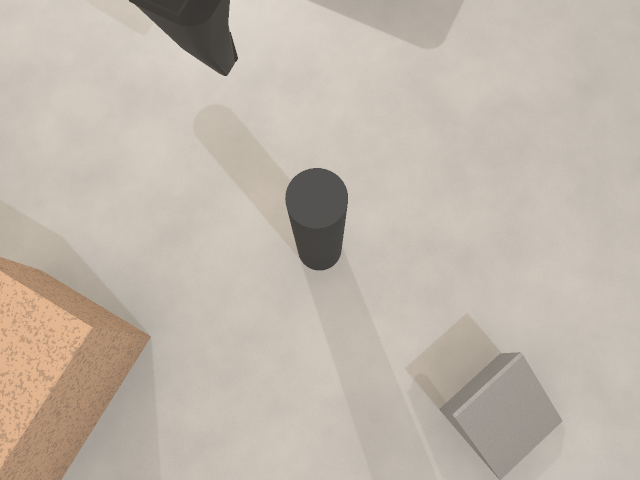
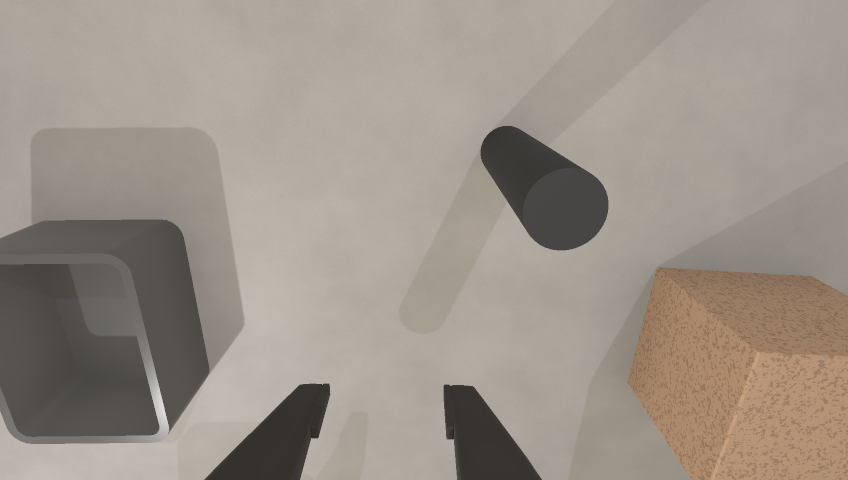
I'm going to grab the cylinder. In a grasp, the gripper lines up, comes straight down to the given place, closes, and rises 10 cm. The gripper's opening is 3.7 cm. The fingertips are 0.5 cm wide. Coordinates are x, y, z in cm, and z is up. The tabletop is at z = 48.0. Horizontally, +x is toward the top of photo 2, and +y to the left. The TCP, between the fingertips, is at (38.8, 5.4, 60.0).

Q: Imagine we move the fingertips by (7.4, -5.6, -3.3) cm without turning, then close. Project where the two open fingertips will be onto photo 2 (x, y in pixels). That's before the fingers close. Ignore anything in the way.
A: (498, 143) and (607, 145)

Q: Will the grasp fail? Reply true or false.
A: true
